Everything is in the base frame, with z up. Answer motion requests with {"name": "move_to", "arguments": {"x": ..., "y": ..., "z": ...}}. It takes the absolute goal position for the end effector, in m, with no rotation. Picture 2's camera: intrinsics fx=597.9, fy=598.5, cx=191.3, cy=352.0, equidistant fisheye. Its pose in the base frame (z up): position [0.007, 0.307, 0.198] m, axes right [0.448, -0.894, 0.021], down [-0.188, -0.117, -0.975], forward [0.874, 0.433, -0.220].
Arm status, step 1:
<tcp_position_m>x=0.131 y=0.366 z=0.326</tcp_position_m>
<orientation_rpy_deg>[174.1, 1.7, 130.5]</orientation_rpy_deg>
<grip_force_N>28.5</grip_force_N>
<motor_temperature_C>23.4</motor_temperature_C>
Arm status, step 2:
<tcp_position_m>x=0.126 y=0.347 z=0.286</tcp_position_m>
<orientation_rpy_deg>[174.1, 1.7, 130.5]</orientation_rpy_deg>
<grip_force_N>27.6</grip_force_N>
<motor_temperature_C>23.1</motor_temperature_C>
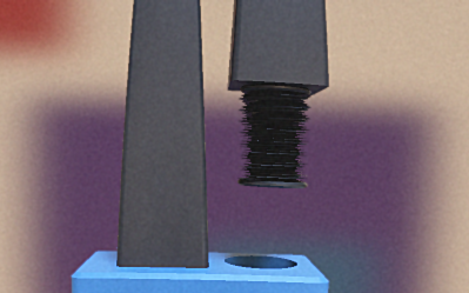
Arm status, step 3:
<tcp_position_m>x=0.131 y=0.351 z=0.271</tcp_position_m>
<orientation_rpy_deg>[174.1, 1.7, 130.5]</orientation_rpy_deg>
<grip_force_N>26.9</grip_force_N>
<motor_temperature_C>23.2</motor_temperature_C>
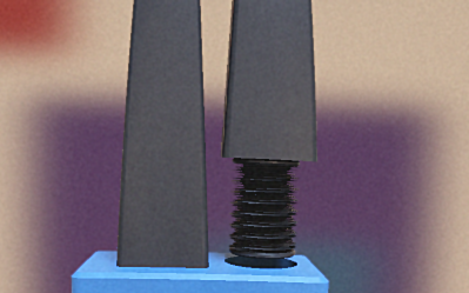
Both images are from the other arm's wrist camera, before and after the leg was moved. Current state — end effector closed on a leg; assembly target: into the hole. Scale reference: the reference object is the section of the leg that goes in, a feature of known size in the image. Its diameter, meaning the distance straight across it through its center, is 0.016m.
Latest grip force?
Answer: 26.9 N
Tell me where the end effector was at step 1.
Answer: x=0.131 y=0.366 z=0.326
